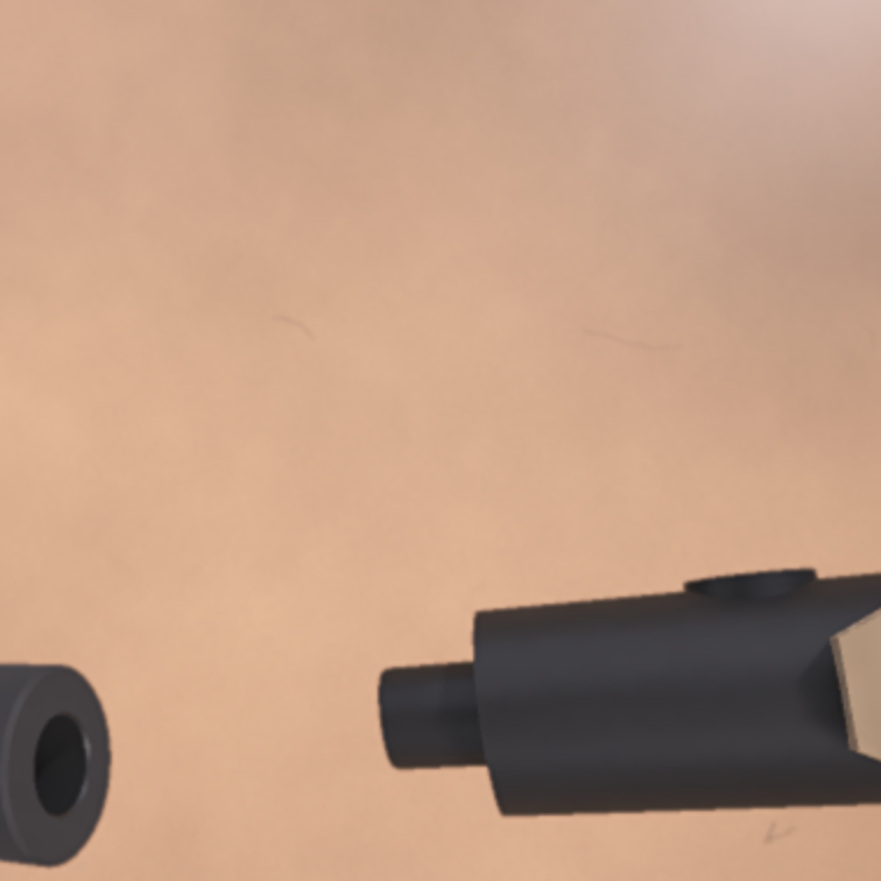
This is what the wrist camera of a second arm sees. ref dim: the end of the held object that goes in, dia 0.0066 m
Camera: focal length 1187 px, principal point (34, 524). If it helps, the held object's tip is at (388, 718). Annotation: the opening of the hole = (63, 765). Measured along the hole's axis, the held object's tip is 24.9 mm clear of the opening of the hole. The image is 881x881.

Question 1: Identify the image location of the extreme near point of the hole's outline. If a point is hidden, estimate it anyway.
(35, 764)
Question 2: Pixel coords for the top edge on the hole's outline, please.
(65, 715)
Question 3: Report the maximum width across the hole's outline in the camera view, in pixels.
101
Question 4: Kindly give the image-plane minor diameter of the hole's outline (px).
53
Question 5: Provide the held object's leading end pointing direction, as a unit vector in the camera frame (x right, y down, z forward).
[-0.89, 0.14, 0.44]
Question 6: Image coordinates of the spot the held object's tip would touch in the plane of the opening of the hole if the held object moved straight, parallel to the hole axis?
(66, 706)
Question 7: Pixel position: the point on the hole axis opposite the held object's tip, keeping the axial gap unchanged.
(388, 788)
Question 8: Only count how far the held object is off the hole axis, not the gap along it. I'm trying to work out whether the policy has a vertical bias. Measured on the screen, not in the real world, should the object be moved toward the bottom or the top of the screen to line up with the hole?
Bottom
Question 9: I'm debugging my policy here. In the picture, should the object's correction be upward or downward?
Downward
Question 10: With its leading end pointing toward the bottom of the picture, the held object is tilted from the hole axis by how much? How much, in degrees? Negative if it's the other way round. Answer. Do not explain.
+6
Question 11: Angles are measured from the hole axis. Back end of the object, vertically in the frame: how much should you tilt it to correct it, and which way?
6°, down
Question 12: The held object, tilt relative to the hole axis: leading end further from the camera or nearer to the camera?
Nearer
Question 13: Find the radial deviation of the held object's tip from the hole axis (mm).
4
